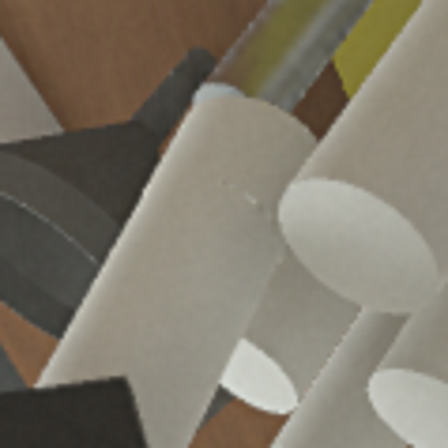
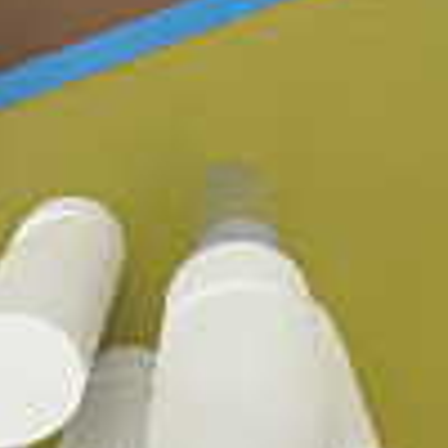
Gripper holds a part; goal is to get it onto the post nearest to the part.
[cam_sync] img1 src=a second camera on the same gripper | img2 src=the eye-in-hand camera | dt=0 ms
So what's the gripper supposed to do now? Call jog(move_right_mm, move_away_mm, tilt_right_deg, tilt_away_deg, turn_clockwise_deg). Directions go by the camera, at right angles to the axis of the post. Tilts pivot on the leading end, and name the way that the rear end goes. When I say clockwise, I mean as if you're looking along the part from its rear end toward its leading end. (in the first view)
jog(-4.9, 2.8, -8, 3, 0)
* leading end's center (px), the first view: [253, 149]
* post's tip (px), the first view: [231, 118]
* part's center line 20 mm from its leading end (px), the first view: [191, 265]
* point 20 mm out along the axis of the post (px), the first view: [151, 221]
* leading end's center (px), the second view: [238, 308]
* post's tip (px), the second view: [238, 262]
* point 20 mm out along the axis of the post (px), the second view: [242, 301]
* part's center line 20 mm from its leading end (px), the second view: [238, 376]
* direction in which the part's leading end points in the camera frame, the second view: [0.08, -0.49, 0.87]
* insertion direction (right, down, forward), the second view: [0.07, -0.36, 0.93]
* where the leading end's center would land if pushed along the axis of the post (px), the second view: [237, 301]
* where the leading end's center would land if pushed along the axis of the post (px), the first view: [268, 129]

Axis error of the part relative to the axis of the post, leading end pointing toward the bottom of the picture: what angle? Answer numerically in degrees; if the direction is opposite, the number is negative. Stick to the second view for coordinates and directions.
-8.3

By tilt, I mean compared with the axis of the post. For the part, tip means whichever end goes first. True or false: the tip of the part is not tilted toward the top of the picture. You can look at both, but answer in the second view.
False
